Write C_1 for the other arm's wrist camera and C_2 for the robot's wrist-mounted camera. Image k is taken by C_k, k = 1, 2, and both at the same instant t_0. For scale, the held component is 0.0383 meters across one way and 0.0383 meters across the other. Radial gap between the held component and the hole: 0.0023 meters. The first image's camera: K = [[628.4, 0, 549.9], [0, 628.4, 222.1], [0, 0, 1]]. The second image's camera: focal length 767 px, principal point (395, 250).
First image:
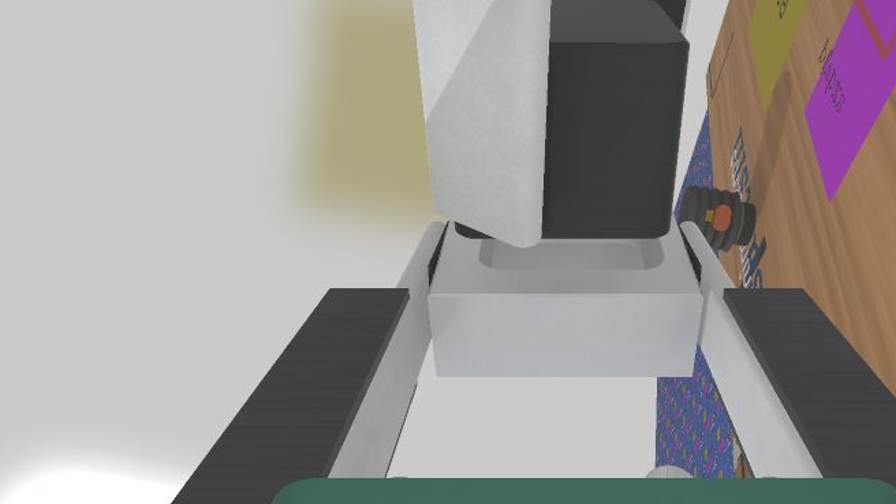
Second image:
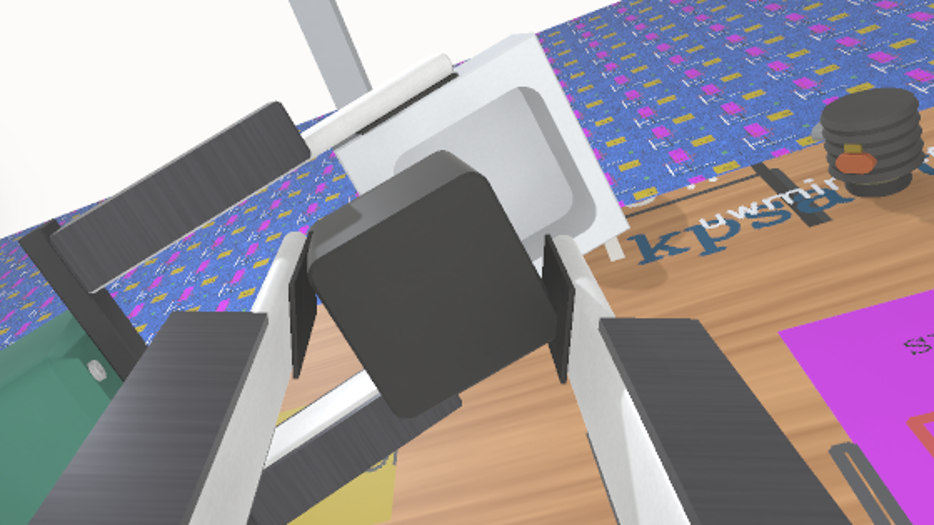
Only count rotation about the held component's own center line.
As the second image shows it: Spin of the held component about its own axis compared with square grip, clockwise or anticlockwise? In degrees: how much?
Anticlockwise, 30°
